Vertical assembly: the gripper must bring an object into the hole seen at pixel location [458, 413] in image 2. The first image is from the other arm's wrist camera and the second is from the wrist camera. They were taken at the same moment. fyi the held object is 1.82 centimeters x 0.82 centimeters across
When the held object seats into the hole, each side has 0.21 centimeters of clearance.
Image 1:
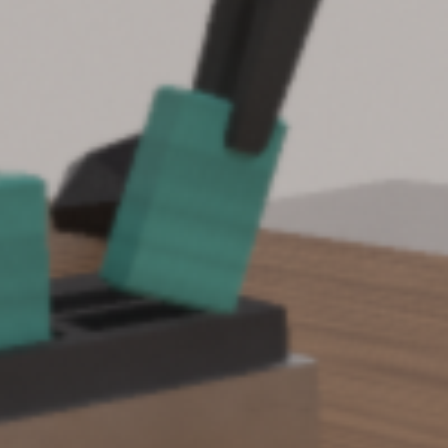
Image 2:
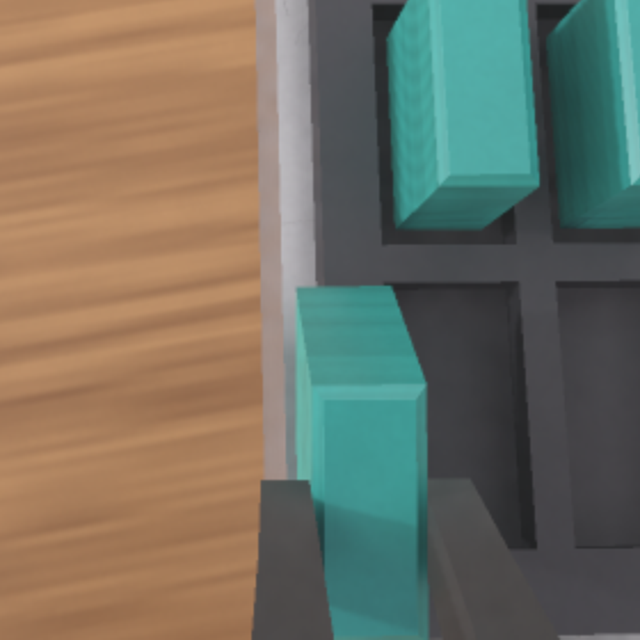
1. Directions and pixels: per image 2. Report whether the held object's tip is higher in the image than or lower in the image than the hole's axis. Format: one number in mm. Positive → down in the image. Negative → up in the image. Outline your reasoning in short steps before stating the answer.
Leading end at [343, 390], hole at [458, 413]
Gap along the axis ≈ 3.9 mm
Pushed straight in, it lands at [338, 392]
Its miss has a component of 20.7 px up in the image
Scale that way ≈ 11.97 px/mm
Offset = 20.7 / 11.97 = 1.7 mm
Answer: -1.7
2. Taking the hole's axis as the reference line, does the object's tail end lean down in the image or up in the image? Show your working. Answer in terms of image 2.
Leading end at [343, 390]
20 mm back along its center line: [360, 471]
If it were straight, that would be at [369, 377]
The difference has a component of 93.3 px down in the image
At about 13.92 px/mm, that's 93.3 / 13.92 = 6.7 mm
Its tail end leans asin(6.7 / 20) = 20° that way, so its leading end points up in the image
Answer: Down
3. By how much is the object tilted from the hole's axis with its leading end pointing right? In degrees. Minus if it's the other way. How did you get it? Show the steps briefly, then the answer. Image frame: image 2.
Leading end at [343, 390]
20 mm back along its center line: [360, 471]
If it were straight, that would be at [369, 377]
The difference has a component of 9.5 px left
At about 13.07 px/mm, that's 9.5 / 13.07 = 0.7 mm
Its tail end leans asin(0.7 / 20) = 2° that way, so its leading end points right
Answer: 2
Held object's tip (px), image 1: [165, 299]
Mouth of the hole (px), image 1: [141, 313]
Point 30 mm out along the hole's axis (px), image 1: [136, 111]
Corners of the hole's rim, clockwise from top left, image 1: [52, 318], [187, 296], [229, 308], [92, 332]
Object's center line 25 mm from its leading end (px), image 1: [215, 130]
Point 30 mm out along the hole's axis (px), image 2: [522, 398]
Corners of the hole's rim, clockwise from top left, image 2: [383, 282], [519, 281], [537, 549], [394, 551]
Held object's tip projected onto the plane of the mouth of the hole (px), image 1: [165, 326]
